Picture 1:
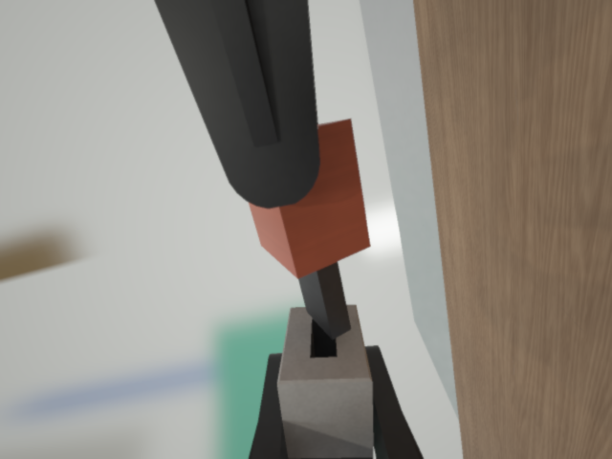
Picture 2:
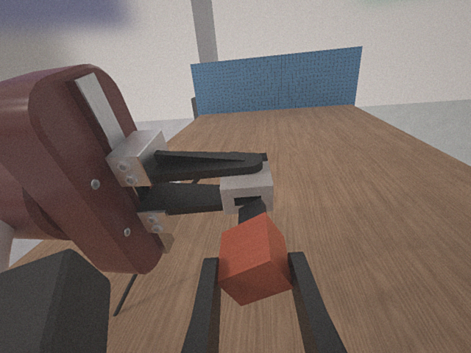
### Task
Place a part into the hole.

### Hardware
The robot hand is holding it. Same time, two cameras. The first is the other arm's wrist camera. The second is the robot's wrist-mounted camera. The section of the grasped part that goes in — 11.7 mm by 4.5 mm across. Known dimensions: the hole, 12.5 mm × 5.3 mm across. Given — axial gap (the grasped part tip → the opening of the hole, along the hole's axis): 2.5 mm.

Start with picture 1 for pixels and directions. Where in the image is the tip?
(327, 321)

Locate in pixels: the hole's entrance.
(323, 336)

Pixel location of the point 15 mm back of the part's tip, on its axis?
(313, 260)

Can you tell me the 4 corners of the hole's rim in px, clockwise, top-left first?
(311, 319), (334, 318), (337, 357), (309, 358)

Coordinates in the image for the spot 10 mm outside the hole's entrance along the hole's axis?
(320, 295)

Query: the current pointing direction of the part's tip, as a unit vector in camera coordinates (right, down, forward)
[0.21, 0.92, 0.34]

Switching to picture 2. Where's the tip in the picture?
(252, 206)

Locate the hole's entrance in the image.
(247, 200)

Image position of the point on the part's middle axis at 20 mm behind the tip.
(253, 238)

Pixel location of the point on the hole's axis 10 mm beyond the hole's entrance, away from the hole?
(248, 217)

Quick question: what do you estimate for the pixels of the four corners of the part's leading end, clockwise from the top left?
(239, 208), (260, 197), (265, 204), (244, 214)

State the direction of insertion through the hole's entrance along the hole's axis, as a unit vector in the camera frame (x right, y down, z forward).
[-0.01, -0.60, 0.80]

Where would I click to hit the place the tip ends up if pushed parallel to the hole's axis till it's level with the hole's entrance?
(251, 202)

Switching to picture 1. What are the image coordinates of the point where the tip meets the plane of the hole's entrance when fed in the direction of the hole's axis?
(328, 330)

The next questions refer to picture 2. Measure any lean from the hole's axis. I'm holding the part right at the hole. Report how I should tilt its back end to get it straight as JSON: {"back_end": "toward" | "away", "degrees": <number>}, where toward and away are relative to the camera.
{"back_end": "away", "degrees": 7.5}

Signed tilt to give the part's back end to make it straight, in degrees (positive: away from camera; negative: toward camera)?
+7.5°

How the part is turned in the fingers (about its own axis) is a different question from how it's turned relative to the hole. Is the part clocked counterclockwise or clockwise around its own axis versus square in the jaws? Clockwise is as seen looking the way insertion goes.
counterclockwise

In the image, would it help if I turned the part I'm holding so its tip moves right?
No

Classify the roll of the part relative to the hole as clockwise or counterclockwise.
counterclockwise

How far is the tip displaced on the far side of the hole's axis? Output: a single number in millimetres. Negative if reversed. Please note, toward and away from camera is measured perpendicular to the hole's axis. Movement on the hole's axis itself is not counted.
1

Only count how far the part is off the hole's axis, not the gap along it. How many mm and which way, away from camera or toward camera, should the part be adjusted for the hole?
1 mm toward the camera.

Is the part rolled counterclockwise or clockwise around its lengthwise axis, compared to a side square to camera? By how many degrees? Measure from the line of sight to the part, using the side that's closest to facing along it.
30.3 degrees counterclockwise

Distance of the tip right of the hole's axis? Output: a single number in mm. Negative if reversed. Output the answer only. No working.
2

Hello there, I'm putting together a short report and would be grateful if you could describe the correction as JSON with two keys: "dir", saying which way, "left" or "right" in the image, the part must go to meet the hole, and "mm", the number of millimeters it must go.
{"dir": "left", "mm": 2}
